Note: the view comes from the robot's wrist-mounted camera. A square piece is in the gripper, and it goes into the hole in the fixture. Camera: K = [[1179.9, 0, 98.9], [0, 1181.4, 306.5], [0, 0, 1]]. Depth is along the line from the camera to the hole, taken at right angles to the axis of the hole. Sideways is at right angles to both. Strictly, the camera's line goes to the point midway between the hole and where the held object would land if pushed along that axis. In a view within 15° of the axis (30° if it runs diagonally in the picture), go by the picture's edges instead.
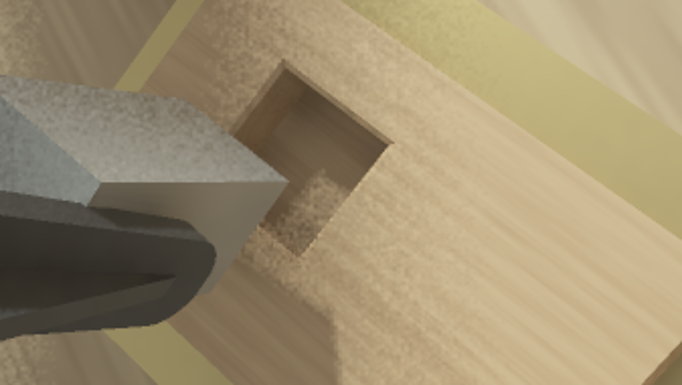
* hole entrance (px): (290, 161)
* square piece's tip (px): (198, 196)
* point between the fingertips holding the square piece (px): (121, 207)
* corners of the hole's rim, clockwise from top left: (283, 66), (387, 144), (296, 258), (200, 176)
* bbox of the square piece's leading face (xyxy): [114, 98, 289, 292]
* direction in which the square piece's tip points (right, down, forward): [0.50, -0.09, 0.86]
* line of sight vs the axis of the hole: 23°
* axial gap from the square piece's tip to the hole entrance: 12.6 mm
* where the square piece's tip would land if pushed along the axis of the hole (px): (231, 209)

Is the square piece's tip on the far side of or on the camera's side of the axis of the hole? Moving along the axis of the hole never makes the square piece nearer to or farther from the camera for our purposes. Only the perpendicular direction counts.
far side

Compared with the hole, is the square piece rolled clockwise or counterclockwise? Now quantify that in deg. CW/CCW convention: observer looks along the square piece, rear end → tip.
0°
